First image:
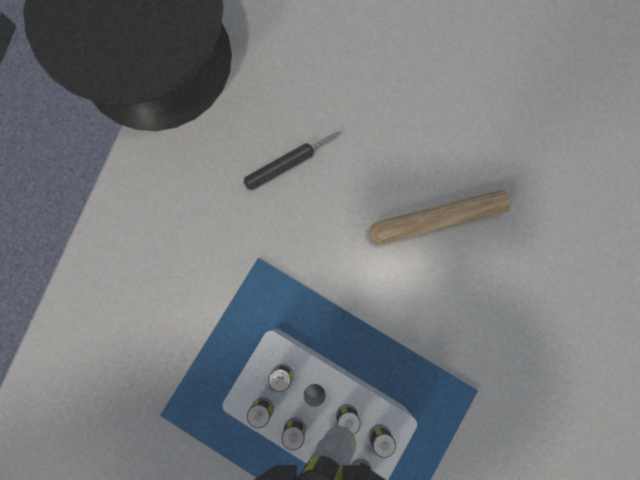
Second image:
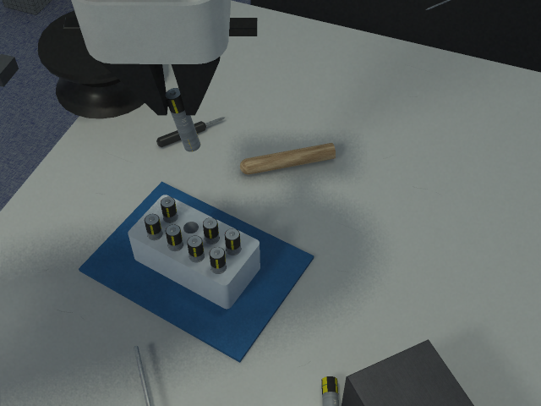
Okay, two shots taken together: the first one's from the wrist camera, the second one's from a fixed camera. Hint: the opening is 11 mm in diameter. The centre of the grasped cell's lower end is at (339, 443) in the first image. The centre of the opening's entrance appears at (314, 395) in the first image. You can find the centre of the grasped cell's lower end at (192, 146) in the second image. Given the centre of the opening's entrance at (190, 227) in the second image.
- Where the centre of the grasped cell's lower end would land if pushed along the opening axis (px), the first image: (332, 396)

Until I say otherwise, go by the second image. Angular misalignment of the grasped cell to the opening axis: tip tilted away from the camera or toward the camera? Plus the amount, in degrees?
Toward, 2 deg

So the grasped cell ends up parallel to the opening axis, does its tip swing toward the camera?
No
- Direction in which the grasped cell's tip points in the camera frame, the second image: [0.17, 0.64, 0.75]
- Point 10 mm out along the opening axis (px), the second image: (189, 218)
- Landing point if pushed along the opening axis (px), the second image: (203, 228)
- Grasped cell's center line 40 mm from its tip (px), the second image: (175, 98)
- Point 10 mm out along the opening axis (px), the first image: (314, 399)
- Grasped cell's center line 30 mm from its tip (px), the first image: (324, 474)

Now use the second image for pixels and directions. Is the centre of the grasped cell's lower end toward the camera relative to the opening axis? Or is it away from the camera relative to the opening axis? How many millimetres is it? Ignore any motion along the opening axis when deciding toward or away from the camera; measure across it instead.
Toward, 2.1 mm

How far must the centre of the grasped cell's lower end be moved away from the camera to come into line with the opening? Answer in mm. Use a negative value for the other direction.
2.1
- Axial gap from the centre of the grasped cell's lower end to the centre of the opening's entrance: 83.8 mm
